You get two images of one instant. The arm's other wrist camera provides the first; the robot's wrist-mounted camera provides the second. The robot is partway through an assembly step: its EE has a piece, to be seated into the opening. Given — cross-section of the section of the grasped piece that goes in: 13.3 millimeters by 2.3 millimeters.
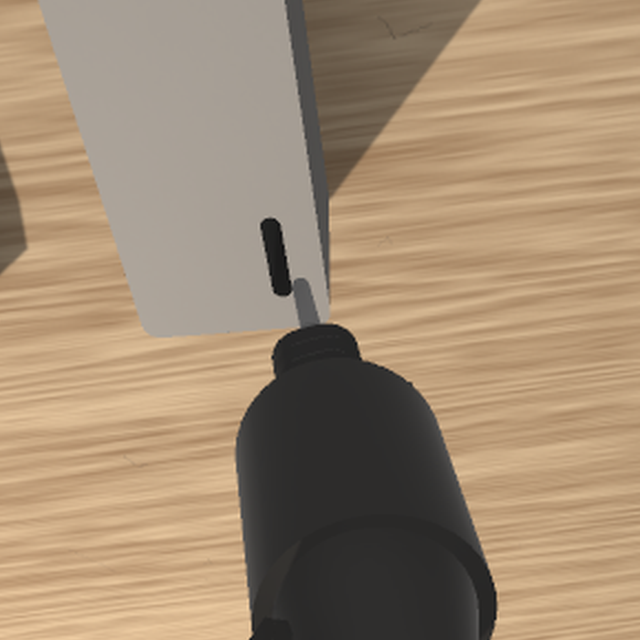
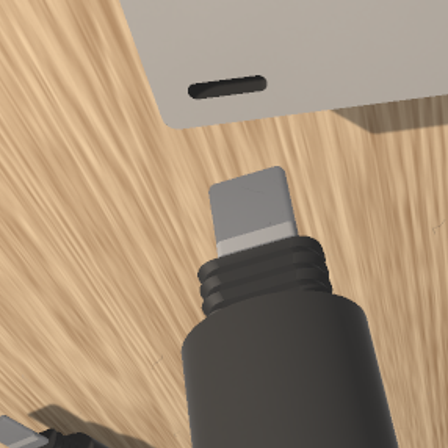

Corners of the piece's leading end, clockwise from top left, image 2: (208, 185), (279, 164), (283, 174), (213, 194)
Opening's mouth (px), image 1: (276, 258)
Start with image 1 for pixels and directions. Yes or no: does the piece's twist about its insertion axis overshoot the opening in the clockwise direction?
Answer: No
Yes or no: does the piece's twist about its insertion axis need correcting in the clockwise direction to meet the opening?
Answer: Yes
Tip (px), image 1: (310, 318)
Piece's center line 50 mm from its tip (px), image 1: (366, 569)
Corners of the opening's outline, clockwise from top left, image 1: (258, 219), (279, 217), (293, 295), (273, 297)
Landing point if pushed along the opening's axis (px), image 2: (246, 113)
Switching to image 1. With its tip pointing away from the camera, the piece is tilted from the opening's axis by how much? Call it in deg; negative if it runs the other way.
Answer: 7.3
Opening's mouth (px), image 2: (227, 87)
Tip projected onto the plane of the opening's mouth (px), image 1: (311, 243)
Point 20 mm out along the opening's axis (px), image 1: (272, 342)
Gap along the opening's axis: 18.0 mm
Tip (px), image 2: (246, 179)
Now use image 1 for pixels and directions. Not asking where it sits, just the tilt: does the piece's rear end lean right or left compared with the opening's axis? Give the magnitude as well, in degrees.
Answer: Right, 6.4°
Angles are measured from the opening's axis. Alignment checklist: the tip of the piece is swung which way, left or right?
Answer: left
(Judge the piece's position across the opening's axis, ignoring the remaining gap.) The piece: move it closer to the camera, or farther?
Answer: Farther
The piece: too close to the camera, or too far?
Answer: Too close
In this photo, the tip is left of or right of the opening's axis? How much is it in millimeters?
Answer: Right, 5.0 mm
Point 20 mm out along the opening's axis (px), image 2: (225, 162)
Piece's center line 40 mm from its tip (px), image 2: (283, 387)
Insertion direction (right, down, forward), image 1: [-0.10, -0.74, 0.67]
